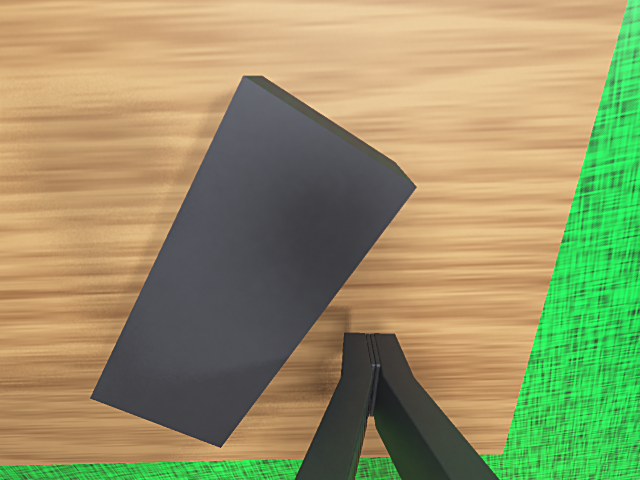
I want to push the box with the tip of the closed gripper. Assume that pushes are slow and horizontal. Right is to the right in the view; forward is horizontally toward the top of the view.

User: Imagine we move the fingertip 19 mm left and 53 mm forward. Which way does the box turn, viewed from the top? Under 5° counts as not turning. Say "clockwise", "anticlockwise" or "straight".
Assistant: anticlockwise

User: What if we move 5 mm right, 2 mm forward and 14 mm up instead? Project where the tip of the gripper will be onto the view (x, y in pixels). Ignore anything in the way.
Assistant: (387, 383)
